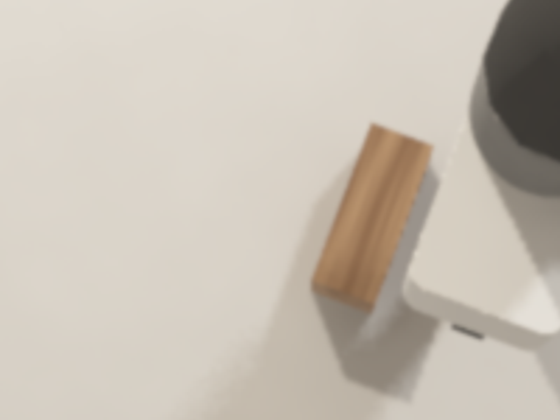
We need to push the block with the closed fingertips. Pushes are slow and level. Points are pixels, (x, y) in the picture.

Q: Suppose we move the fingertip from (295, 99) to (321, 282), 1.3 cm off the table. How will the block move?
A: It slides, and turns counterclockwise by about 15° (seen from above).

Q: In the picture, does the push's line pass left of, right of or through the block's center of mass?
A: Left of it

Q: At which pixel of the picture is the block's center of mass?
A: (371, 219)

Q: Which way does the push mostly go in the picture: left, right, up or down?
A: down
